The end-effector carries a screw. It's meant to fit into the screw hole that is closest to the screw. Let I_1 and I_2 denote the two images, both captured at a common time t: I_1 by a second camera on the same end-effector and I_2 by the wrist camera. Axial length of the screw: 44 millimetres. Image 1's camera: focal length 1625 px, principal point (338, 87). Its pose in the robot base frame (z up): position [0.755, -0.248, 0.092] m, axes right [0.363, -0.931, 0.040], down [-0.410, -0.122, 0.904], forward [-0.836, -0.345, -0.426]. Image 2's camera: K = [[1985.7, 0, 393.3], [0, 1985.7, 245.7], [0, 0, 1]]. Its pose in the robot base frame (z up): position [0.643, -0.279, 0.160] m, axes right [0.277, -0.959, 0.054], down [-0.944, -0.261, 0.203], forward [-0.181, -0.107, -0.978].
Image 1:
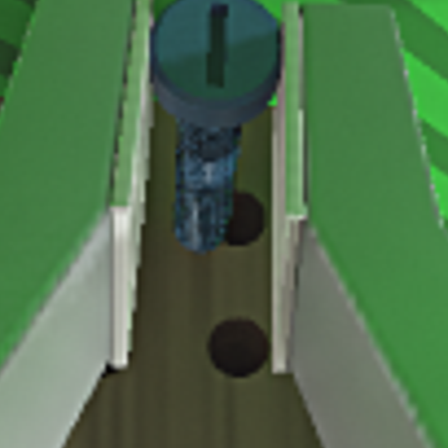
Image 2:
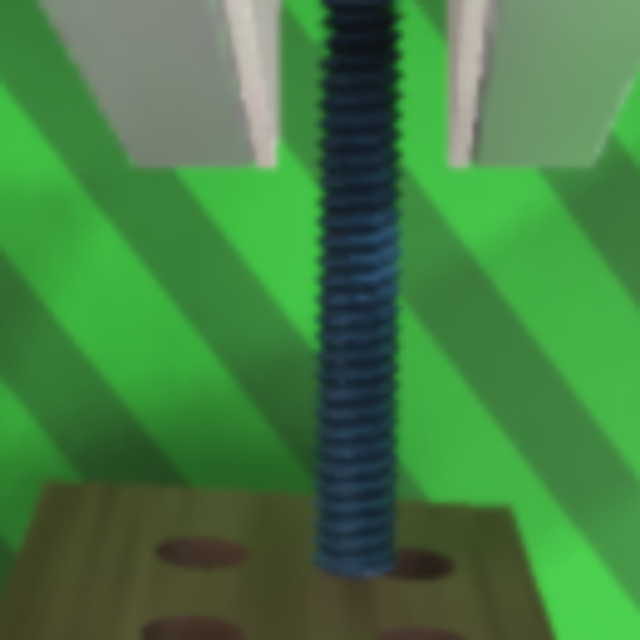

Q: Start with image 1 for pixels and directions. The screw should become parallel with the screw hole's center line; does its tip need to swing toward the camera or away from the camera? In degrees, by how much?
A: toward, 1°
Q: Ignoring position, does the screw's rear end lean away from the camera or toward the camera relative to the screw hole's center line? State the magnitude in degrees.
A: toward, 1°
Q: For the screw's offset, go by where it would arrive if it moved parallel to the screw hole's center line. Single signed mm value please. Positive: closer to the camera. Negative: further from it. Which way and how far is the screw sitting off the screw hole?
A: 2.4
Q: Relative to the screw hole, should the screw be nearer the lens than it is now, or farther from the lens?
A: Farther
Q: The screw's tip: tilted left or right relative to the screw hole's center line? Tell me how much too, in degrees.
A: right, 3°
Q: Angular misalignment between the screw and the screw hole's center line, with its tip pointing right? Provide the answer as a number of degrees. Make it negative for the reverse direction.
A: 3
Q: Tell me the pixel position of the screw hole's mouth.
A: (236, 217)
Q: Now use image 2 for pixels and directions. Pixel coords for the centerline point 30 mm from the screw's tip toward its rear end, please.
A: (360, 133)
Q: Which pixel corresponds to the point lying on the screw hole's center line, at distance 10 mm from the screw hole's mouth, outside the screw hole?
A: (421, 426)
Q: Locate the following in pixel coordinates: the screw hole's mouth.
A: (409, 563)
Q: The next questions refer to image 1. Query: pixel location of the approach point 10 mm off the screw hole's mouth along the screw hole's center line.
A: (247, 183)
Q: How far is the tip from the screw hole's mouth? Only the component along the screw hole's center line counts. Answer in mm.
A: 0.3 mm
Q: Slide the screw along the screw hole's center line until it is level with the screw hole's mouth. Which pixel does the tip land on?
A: (200, 229)
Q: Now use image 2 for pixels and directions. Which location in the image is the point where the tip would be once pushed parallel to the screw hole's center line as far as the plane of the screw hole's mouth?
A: (354, 567)
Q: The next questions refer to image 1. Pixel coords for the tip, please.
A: (201, 228)
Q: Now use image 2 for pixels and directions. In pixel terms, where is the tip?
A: (354, 563)
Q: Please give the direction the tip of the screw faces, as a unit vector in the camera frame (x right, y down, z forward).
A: [-0.02, 0.98, 0.21]
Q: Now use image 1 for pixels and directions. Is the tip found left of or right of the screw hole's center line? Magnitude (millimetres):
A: left, 3.4 mm
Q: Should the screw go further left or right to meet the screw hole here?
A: right
